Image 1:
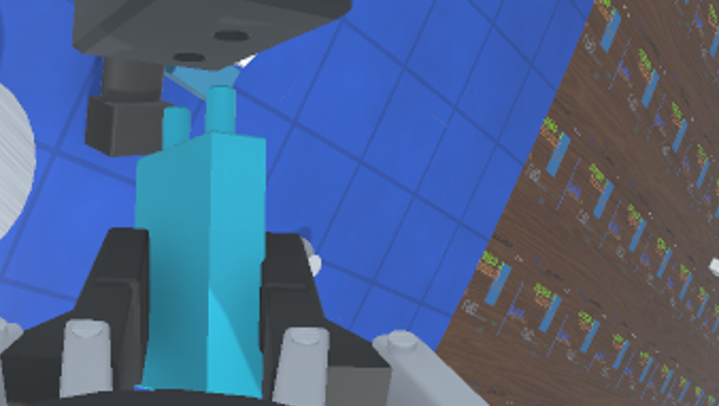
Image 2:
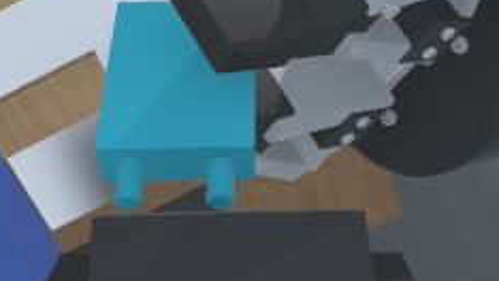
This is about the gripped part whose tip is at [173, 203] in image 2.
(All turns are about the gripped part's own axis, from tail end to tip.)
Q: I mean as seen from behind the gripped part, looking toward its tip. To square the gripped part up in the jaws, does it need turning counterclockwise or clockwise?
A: Counterclockwise

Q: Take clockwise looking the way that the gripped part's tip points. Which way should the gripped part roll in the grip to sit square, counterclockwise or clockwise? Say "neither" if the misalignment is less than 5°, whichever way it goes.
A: Counterclockwise

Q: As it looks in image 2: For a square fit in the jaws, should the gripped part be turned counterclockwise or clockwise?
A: Clockwise

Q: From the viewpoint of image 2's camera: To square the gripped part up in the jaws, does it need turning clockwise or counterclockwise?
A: Clockwise
